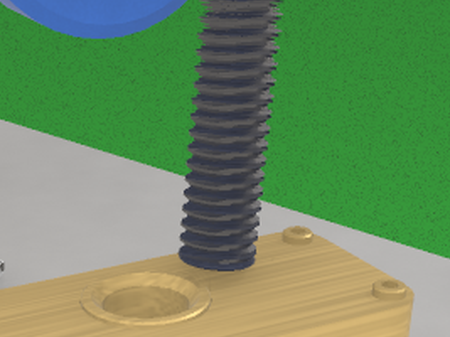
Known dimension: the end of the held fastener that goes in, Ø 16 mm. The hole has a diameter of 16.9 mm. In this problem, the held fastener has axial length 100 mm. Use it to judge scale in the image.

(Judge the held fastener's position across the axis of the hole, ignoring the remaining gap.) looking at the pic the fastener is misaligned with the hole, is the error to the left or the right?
to the right
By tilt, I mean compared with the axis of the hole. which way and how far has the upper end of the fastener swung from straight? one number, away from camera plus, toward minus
+7°
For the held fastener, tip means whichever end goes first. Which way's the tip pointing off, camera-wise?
Toward the camera.
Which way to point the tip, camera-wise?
Away from the camera.
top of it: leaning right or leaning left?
right
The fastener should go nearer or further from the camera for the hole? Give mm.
Nearer, 14.3 mm.
